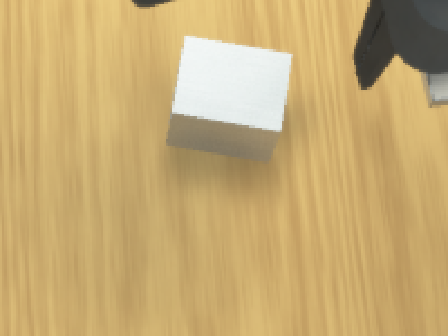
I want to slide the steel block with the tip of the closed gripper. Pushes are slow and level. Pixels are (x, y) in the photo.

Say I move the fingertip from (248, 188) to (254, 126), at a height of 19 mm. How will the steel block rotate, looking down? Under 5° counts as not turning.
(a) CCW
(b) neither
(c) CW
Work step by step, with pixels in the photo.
In the photo, it goes mostly up.
The center of mass is at (227, 100).
The push's line passes right of the center of mass.
Pushing up, right of the center of mass, turns it counterclockwise.
Answer: a
